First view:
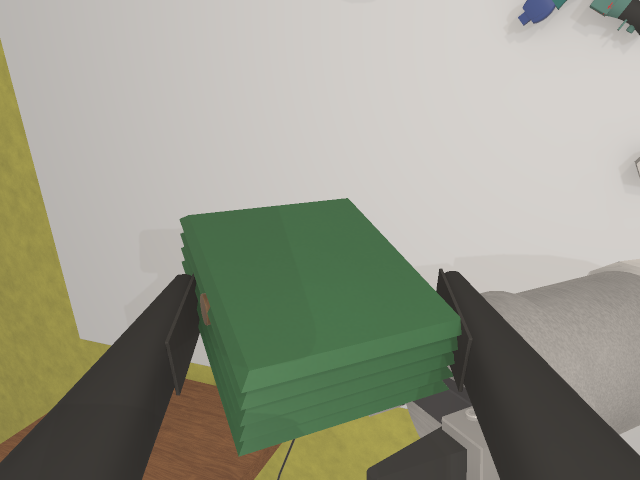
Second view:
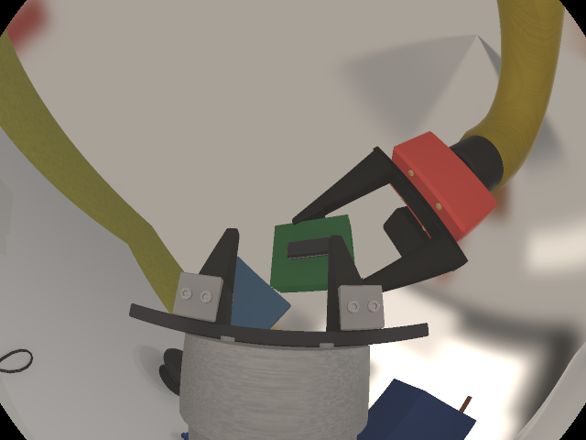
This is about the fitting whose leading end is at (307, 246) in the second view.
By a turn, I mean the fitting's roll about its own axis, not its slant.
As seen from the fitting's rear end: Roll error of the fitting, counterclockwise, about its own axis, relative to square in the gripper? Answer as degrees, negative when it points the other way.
23
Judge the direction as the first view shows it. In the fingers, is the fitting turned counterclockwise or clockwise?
Counterclockwise
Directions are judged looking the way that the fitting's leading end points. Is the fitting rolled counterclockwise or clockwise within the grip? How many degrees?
Counterclockwise, 23 deg
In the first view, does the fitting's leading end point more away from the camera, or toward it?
Away
